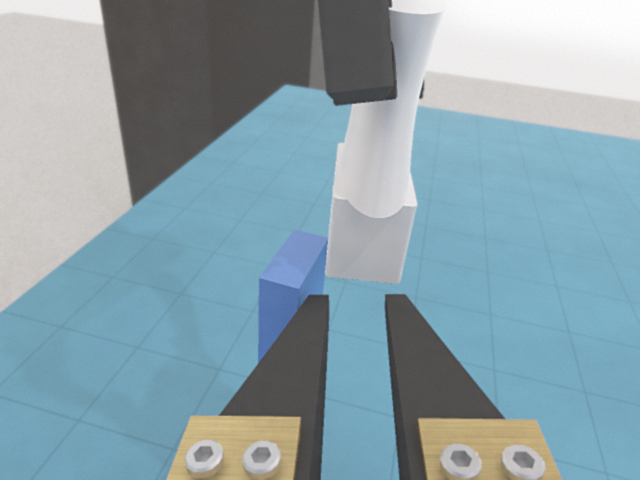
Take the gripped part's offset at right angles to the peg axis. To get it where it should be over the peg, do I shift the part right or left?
left

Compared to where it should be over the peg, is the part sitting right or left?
right

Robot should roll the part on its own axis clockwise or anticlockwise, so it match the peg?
clockwise

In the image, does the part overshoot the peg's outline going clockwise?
No.

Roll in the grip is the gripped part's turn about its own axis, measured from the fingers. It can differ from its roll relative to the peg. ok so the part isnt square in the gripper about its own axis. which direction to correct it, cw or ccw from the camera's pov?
cw

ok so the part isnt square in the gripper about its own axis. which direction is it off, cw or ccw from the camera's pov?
ccw

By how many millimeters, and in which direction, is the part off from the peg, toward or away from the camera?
7 mm away from the camera

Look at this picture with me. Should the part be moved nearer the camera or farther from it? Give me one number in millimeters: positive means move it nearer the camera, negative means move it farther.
+7 mm
